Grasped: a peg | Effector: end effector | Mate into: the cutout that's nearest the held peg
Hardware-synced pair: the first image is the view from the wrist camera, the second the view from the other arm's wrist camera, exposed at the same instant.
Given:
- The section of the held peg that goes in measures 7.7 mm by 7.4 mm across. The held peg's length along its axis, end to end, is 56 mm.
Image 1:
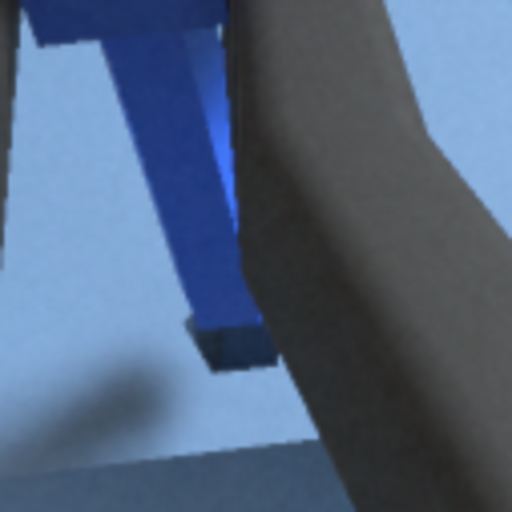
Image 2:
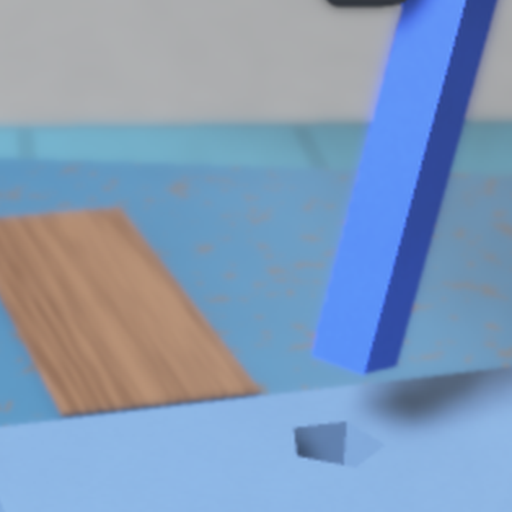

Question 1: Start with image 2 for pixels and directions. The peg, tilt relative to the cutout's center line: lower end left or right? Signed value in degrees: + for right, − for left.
-10
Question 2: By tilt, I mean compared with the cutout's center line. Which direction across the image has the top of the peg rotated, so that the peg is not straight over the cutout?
Right
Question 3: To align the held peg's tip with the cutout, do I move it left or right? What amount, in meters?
Left, 0.001 m
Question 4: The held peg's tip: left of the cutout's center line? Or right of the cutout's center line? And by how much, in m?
Right, 0.001 m
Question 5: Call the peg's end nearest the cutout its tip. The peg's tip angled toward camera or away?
toward
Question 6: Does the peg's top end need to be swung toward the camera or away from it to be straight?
The top end needs to be swung toward the camera.
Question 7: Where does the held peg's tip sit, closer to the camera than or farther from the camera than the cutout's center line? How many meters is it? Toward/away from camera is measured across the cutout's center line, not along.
Farther, 0.001 m
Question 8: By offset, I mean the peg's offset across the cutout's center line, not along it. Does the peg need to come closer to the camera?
Yes.
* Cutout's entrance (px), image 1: (236, 331)
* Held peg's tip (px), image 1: (228, 287)
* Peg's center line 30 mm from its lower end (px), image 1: (160, 55)
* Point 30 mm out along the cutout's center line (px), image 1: (256, 97)
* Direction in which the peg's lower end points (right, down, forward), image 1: [0.19, 0.61, 0.77]
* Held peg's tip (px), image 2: (350, 355)
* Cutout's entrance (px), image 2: (335, 443)
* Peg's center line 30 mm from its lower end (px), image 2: (440, 18)
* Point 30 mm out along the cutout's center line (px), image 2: (361, 119)
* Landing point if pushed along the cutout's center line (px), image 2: (344, 436)
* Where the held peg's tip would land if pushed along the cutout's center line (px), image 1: (224, 343)
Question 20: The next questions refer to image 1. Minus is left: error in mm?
-1 mm
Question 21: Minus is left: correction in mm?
1 mm
